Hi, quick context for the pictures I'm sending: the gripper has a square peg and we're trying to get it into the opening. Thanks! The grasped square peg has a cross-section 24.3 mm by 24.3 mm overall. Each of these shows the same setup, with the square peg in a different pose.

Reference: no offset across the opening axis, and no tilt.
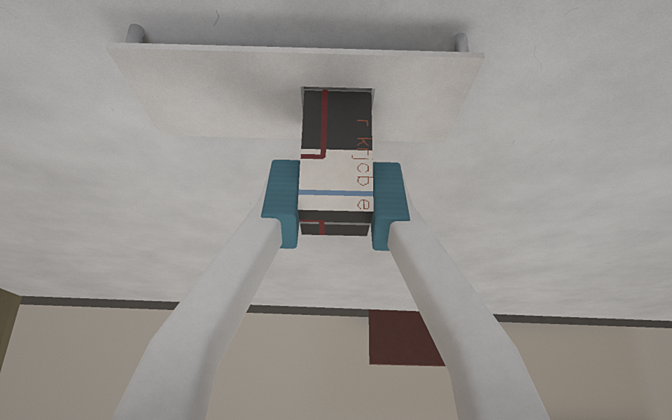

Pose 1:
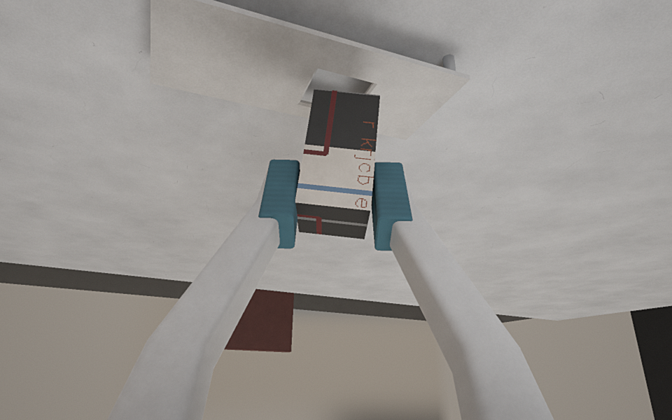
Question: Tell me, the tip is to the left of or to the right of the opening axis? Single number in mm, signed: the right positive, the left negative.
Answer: 4.2
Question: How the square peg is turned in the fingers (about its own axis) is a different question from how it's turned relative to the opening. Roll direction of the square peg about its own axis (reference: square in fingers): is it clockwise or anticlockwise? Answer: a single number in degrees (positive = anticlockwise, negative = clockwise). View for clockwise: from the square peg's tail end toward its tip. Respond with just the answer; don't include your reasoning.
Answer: 0
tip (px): (345, 112)
